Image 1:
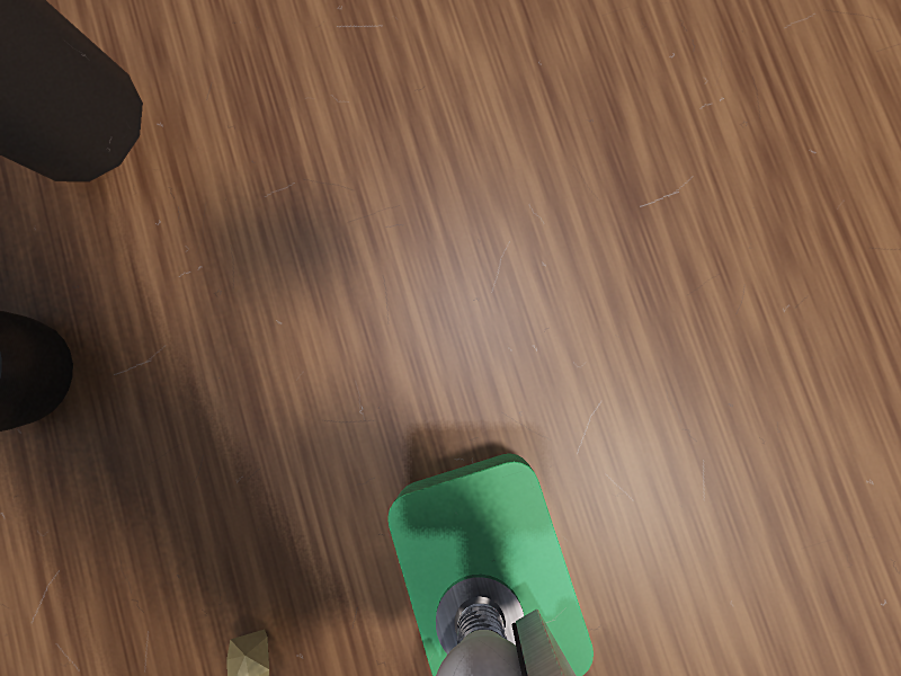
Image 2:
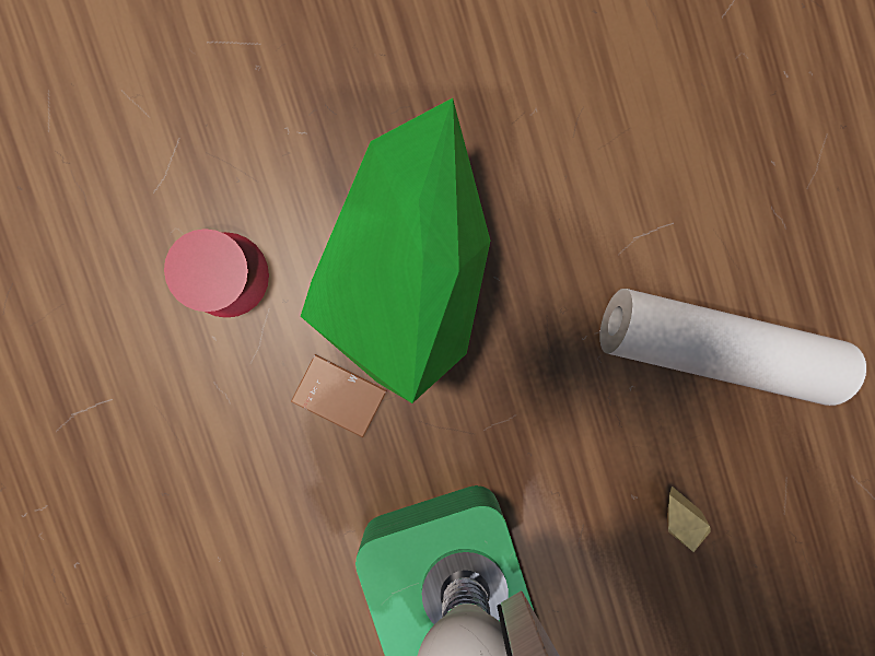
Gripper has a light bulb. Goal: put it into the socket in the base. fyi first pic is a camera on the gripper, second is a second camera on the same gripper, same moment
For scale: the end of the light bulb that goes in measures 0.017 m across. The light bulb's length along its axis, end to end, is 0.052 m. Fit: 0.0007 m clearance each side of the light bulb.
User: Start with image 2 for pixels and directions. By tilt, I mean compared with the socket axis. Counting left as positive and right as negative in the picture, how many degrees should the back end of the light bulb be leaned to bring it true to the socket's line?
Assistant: -2.2°
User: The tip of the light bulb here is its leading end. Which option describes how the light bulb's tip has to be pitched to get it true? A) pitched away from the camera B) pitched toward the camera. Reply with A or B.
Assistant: B
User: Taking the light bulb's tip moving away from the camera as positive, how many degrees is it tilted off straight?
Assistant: 3.0°
